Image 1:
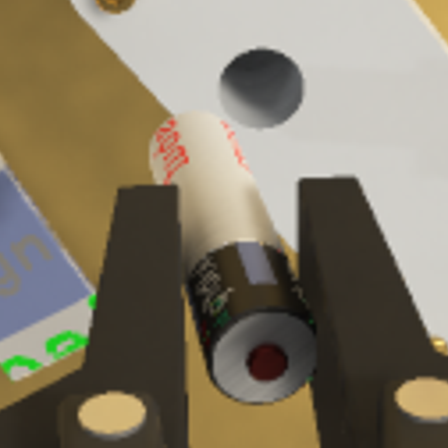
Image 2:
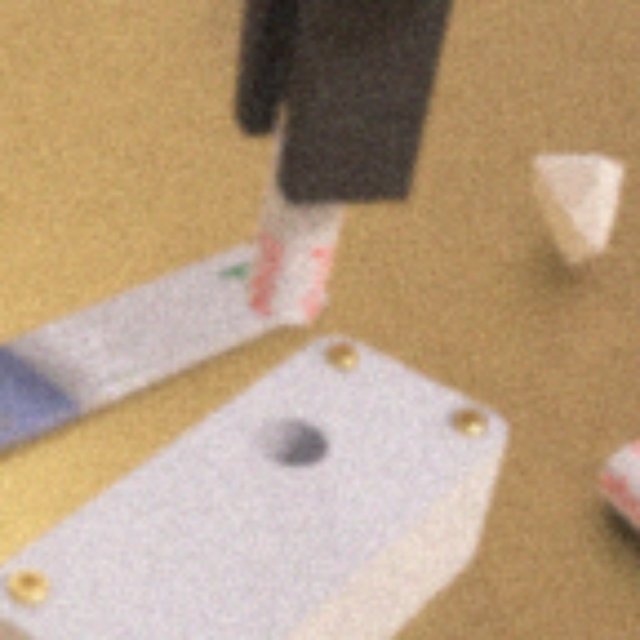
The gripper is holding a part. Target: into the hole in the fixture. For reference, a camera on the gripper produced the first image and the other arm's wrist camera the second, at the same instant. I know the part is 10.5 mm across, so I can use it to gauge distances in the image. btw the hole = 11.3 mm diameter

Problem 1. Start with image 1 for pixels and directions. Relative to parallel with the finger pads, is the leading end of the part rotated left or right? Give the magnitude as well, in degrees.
Left, 7°

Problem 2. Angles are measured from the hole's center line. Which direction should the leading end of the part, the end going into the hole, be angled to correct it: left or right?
right
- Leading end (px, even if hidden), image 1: [192, 150]
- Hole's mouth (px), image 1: [261, 89]
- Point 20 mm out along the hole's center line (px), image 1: [274, 153]
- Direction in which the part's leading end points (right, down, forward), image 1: [-0.09, -0.49, 0.87]
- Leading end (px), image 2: [281, 301]
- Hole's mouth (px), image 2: [289, 441]
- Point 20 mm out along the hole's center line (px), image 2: [311, 321]
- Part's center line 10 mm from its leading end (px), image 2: [294, 244]
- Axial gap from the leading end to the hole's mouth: 17.0 mm
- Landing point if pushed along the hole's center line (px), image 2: [264, 401]
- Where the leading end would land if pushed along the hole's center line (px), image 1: [189, 97]
